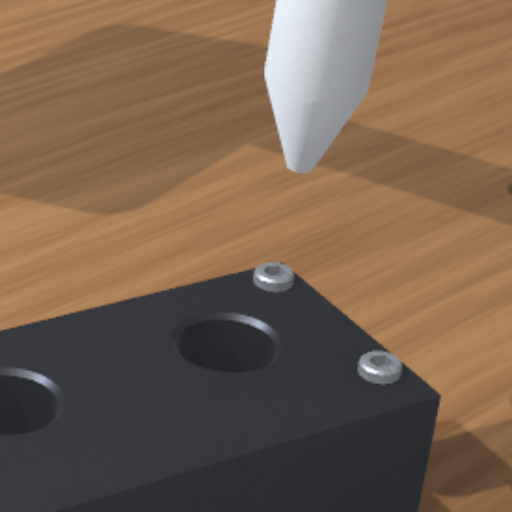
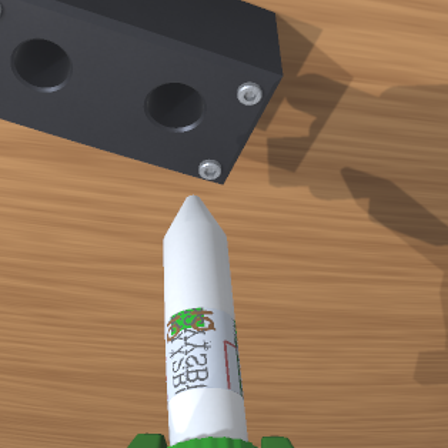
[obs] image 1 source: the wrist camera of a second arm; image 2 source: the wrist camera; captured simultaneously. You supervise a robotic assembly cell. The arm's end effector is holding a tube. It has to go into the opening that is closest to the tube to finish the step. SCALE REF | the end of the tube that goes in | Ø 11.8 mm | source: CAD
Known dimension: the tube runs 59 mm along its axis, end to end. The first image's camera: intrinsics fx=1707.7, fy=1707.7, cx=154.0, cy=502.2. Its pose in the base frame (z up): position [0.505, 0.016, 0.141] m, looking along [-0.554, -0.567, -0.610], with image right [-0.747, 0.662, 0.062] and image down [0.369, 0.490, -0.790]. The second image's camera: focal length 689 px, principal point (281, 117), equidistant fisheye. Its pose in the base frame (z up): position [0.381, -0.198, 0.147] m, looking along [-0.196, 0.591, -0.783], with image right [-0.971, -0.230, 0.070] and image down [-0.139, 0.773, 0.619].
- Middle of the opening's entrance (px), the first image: (226, 341)
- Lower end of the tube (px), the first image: (299, 167)
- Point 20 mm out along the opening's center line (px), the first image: (242, 194)
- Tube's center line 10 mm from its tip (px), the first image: (315, 85)
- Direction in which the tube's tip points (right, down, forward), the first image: [-0.13, 0.80, 0.59]
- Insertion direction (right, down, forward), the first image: [-0.06, 0.79, 0.61]
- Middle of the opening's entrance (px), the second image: (175, 107)
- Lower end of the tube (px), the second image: (193, 200)
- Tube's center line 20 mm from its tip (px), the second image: (197, 283)
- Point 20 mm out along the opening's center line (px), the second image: (170, 170)
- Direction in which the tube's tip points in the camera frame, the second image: [-0.13, -0.64, 0.75]
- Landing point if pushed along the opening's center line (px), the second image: (196, 124)
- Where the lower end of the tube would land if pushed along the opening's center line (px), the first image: (277, 341)

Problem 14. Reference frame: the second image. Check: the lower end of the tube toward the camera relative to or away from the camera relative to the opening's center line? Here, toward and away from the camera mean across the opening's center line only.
Away

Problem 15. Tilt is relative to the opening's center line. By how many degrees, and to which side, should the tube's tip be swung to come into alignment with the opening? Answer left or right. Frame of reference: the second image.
4 degrees, right

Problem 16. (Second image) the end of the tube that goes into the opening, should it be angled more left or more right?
right

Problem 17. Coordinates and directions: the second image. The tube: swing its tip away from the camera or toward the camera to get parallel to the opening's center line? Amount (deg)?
Away, 2°

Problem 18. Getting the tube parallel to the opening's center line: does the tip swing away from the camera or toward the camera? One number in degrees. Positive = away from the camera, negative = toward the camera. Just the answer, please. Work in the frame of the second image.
2
